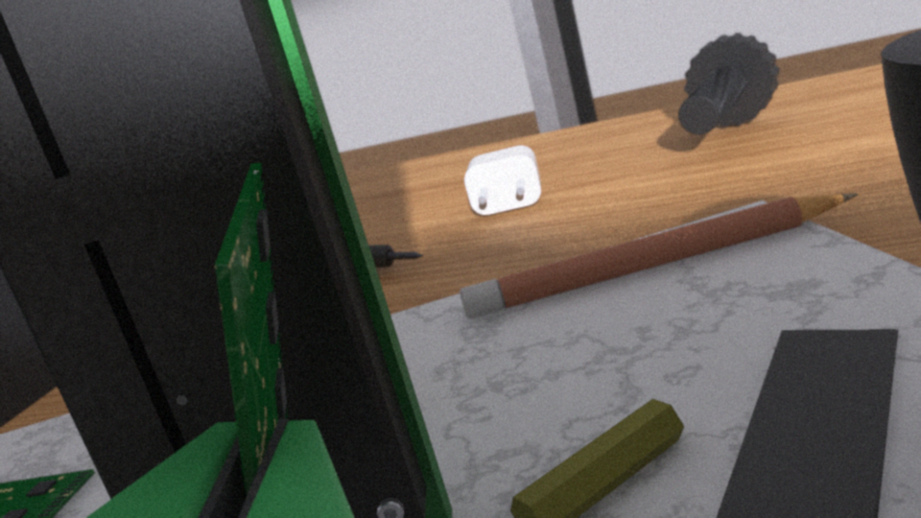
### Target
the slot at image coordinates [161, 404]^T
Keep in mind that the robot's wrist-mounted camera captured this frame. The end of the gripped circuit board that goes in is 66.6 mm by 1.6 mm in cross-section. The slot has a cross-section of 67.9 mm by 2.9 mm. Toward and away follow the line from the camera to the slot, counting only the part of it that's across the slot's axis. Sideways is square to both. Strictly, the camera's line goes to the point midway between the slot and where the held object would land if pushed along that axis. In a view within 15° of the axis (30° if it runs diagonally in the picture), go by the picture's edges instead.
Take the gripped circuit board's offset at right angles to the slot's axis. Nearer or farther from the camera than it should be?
nearer
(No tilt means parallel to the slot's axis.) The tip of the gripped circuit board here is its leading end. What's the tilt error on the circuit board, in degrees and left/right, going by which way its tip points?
8° left
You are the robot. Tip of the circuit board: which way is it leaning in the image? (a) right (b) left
b
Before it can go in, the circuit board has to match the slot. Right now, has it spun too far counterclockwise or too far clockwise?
clockwise
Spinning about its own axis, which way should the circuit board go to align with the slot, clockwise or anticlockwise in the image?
It should go anticlockwise.
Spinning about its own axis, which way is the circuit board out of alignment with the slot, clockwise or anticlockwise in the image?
It's out clockwise.
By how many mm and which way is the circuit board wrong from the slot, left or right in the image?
12 mm right
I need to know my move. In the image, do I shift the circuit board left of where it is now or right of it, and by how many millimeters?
Left of it, 12 mm
